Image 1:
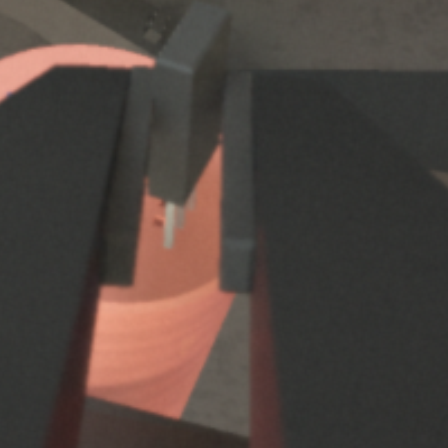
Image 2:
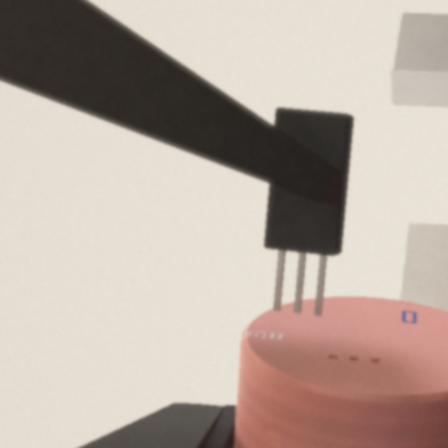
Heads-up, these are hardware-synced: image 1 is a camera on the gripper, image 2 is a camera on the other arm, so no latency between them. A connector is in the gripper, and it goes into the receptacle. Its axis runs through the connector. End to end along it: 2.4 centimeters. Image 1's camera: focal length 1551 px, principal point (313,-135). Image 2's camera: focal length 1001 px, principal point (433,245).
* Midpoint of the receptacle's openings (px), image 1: (165,202)
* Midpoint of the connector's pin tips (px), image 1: (180,225)
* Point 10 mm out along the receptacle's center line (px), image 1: (191,135)
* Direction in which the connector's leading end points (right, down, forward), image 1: [-0.10, 0.81, 0.58]
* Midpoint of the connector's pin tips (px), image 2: (297,313)
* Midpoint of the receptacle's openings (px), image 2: (355,358)
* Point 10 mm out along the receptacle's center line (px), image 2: (362,281)
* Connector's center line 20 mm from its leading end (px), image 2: (312,144)
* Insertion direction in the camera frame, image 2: [-0.11, 0.95, 0.28]
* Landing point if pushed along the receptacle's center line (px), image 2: (294,358)
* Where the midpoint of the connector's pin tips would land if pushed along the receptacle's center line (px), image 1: (164,263)

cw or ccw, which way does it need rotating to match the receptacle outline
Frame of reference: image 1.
ccw

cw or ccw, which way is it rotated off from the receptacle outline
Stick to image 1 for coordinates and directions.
cw

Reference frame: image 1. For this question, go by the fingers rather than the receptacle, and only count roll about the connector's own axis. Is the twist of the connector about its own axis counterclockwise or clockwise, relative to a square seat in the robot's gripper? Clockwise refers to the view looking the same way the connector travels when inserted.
Clockwise

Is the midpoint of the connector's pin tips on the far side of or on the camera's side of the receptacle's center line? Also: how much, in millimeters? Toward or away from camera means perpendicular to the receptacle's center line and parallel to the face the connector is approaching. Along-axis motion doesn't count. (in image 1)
Camera's side, 7.1 mm

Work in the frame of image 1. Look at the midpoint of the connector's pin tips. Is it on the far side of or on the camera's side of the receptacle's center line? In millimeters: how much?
Camera's side, 7.1 mm

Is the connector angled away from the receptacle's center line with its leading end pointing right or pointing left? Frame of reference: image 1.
Right

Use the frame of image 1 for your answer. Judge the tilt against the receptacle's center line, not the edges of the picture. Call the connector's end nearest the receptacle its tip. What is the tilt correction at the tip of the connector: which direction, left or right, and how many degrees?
Left, 12°

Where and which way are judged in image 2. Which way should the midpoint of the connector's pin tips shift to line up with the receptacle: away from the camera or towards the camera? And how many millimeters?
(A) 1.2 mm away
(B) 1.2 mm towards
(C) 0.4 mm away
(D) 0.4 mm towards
A

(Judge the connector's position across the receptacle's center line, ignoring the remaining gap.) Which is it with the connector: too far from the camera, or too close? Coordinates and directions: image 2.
Too close to the camera, 1.2 mm.
